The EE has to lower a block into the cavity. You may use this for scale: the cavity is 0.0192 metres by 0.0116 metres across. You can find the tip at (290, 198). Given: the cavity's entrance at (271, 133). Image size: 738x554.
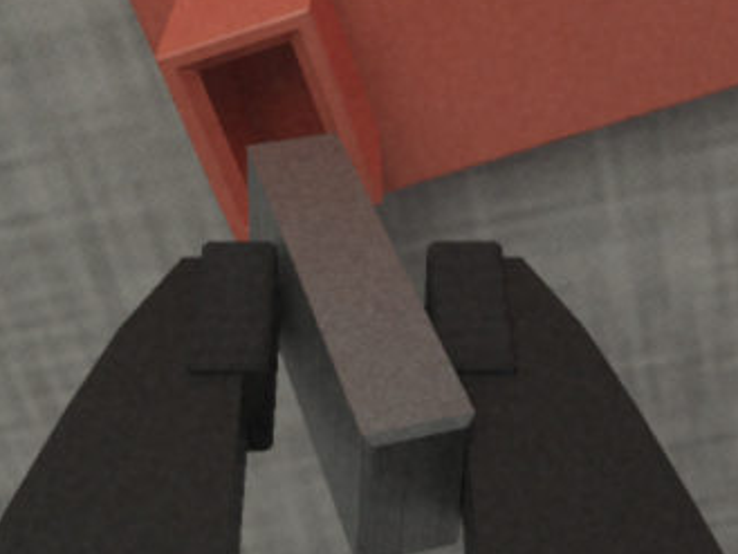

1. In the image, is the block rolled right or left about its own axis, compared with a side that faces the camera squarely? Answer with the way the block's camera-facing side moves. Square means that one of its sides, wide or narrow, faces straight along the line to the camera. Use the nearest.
right
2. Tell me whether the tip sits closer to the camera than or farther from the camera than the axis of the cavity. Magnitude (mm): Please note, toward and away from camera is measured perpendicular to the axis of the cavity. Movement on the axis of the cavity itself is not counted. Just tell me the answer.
farther, 3.3 mm
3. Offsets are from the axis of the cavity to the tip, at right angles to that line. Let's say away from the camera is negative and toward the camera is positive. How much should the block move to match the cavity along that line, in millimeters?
+3.3 mm
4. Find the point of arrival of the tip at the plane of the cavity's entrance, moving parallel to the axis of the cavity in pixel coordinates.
(293, 160)
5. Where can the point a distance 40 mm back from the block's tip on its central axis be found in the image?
(403, 467)
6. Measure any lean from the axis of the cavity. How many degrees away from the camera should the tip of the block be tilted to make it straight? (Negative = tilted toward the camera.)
10°
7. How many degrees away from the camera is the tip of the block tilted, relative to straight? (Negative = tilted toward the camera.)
-10°
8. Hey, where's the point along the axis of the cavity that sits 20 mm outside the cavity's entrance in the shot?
(261, 213)
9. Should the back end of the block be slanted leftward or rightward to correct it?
It should be slanted leftward.
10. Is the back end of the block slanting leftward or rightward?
It slants rightward.
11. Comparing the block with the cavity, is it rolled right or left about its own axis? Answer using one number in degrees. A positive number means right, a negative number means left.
19
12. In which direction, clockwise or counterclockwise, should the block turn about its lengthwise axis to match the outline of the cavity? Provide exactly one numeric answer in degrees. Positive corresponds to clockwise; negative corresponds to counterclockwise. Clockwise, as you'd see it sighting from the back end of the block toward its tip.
-19
